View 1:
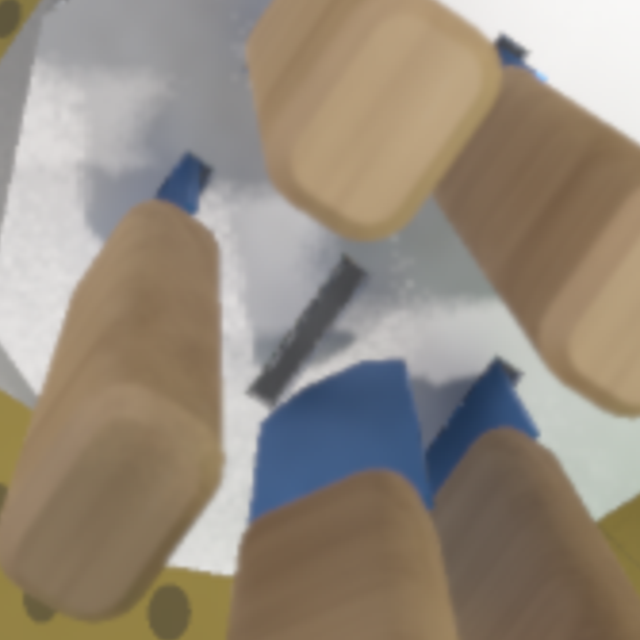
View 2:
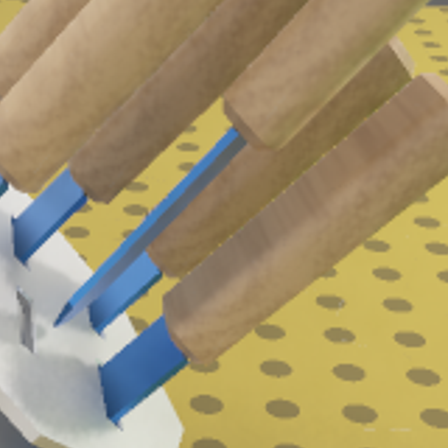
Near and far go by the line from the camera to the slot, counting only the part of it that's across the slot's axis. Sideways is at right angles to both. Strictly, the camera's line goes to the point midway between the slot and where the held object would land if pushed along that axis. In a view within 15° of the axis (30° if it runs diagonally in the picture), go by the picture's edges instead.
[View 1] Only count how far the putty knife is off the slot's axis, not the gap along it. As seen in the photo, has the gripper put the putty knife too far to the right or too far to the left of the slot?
It has put it too far to the right.
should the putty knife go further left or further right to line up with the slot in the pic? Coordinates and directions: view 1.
further left
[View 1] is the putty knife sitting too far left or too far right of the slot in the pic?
too far right
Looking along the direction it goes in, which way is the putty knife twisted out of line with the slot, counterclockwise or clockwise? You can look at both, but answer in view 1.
It's twisted 30.2° clockwise out of line.
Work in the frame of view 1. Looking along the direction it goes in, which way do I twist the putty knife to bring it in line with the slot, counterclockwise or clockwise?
Twist it 30.2° counterclockwise.
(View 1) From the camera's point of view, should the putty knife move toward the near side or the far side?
Toward the near side.
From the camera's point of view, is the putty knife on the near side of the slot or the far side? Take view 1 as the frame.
The far side.
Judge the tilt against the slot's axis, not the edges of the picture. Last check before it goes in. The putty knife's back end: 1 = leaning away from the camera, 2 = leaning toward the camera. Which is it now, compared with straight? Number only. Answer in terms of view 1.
2
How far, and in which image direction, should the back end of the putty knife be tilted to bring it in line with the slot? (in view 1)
4.0° to the right
